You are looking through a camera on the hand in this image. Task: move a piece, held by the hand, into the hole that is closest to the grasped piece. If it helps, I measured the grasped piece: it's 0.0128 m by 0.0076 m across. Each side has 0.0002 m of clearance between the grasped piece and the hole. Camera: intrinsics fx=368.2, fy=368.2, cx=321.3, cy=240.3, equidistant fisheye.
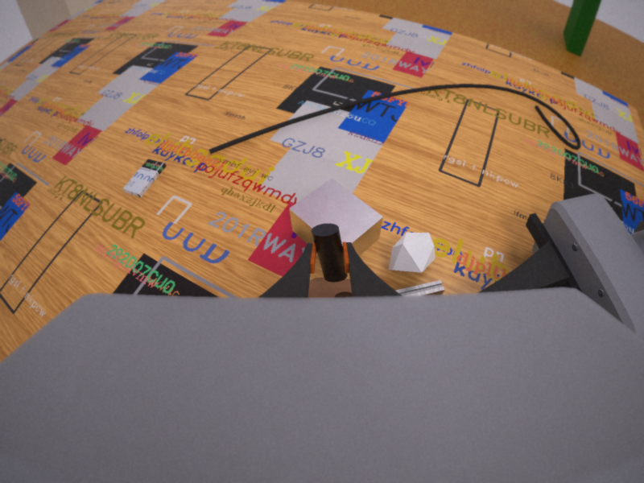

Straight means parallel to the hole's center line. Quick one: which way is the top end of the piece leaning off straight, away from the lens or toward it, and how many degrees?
Away from the lens, 5°

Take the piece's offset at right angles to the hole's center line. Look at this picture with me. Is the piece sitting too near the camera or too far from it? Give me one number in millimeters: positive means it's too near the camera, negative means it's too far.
-2.5 mm

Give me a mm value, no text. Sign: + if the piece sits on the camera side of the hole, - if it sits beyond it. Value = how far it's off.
-2.5

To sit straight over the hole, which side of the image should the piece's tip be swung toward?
Left

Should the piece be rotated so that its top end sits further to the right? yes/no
yes

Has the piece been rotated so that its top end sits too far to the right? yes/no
no

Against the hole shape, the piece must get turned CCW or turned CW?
CW

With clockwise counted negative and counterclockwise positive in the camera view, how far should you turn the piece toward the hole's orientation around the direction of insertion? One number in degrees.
-4°

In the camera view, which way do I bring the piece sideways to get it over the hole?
To the right

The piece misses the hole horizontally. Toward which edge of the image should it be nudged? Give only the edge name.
right

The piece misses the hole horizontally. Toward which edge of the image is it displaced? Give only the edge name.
left
